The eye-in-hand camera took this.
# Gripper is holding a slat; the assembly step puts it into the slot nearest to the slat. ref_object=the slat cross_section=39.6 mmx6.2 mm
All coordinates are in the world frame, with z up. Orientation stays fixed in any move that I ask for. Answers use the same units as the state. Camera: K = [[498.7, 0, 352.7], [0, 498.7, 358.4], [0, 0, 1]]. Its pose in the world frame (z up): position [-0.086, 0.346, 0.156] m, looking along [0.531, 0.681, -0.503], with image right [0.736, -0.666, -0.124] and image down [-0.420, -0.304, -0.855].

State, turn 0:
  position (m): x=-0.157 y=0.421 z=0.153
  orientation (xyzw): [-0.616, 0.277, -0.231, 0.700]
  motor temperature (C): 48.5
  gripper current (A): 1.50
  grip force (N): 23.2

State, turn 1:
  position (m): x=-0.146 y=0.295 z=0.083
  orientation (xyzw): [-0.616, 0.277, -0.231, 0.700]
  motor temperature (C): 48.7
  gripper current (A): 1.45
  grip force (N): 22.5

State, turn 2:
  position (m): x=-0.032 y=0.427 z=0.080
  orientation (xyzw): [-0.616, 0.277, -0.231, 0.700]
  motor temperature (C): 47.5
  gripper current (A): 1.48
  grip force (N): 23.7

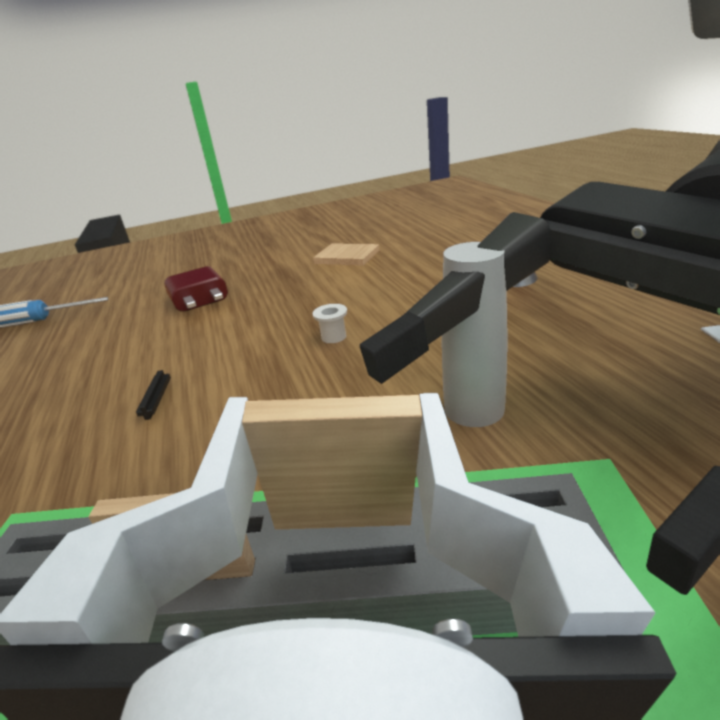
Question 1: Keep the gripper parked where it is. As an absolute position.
x=-0.032 y=0.427 z=0.080
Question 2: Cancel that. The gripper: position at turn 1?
x=-0.146 y=0.295 z=0.083
